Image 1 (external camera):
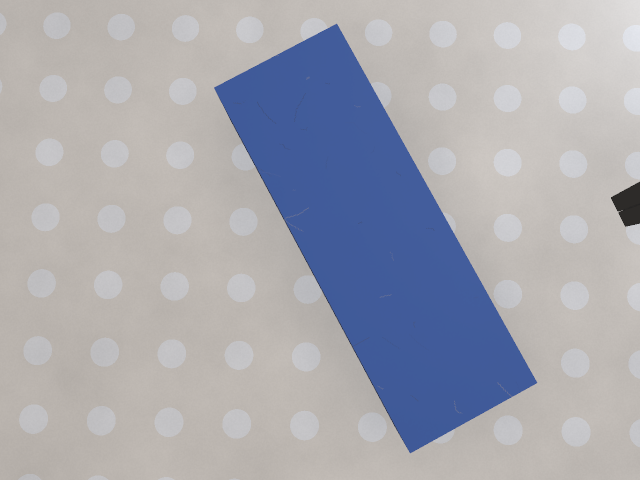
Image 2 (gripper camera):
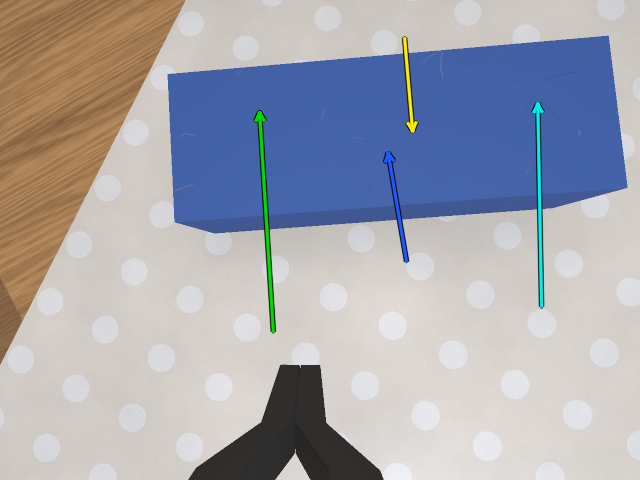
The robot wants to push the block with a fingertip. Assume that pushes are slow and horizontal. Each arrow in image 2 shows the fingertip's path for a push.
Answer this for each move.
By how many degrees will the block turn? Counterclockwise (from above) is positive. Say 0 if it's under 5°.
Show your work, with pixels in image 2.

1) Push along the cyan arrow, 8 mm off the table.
Center of mass: [382, 149]
Path: [541, 306] to [537, 104]
Looking along the push, its line passes 75 mm right of the center of mass.
Pushing on the right turns it counterclockwise.
Answer: 28
